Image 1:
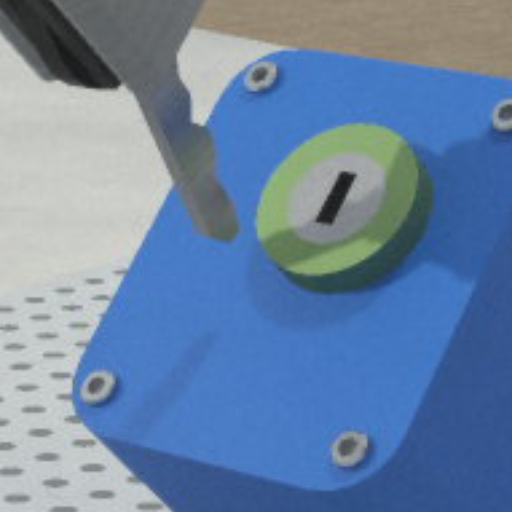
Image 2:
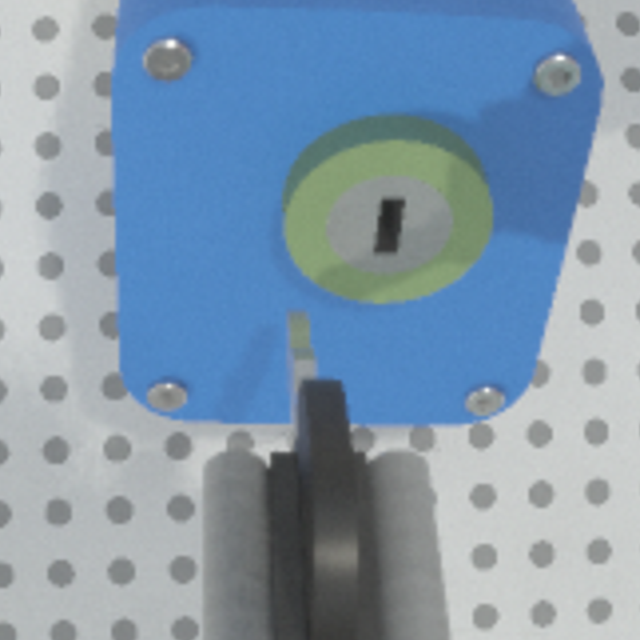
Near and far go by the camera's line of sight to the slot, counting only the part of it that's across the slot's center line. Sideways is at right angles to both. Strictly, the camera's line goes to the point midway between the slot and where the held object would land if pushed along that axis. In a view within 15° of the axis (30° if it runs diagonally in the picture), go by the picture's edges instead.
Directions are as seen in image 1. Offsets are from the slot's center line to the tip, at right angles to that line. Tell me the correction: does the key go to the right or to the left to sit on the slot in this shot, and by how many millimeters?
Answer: To the right, 13 millimeters

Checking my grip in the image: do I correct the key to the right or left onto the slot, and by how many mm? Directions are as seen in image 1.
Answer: Right, 13 mm

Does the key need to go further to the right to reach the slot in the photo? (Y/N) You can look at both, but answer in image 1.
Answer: Y

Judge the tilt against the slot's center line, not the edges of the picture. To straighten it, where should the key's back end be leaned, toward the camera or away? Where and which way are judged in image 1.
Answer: It should be leaned toward the camera.

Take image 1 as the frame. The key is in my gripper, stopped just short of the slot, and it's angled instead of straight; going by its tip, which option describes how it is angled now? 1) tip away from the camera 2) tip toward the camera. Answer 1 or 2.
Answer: 2

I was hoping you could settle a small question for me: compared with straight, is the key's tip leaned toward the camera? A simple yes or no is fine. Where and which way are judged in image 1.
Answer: Yes

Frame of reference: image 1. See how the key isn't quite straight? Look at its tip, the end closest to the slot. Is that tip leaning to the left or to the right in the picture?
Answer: Left
